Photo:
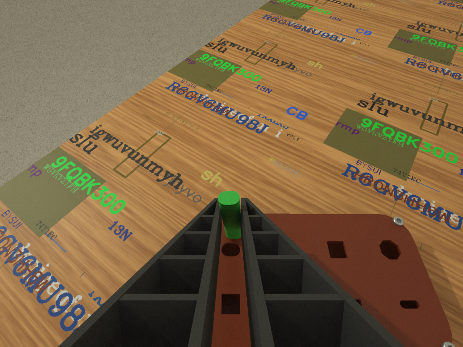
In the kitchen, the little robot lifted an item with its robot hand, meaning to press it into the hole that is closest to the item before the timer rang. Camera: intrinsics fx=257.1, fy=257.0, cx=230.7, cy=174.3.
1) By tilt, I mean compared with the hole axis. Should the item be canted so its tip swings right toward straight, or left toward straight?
Left
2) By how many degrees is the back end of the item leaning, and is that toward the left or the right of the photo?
3.1°, toward the left.
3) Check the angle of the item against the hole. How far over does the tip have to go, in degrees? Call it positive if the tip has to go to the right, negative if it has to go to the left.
-3.1°
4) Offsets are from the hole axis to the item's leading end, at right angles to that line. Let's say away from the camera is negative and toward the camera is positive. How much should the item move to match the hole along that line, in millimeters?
+8.8 mm
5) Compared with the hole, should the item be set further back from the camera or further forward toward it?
Further forward
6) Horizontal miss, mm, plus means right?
1.6 mm
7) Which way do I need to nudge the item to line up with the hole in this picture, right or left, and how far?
Left, 1.6 mm
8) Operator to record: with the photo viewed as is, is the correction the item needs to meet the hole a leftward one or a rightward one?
Leftward
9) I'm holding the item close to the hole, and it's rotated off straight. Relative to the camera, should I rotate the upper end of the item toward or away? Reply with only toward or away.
away
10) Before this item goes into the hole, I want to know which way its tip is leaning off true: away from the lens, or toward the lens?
Away from the lens
